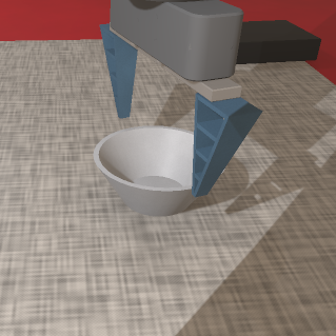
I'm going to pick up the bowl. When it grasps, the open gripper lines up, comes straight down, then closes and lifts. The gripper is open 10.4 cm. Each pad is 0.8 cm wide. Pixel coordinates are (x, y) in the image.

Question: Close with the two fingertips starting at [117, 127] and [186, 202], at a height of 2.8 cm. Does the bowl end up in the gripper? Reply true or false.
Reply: true
